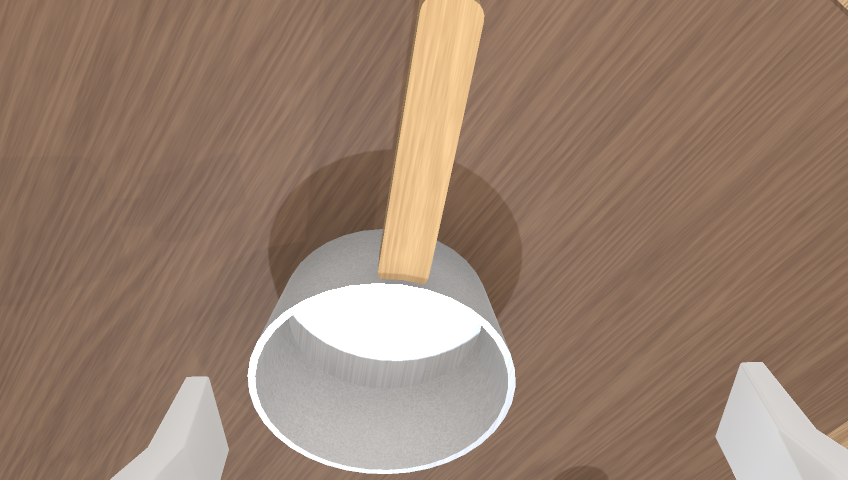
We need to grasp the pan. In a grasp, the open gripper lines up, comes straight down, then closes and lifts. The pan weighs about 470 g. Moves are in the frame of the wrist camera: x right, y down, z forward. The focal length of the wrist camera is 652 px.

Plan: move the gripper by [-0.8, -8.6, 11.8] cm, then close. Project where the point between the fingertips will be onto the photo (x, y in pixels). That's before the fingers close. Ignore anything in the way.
[429, 102]

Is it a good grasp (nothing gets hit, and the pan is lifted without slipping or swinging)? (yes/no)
no
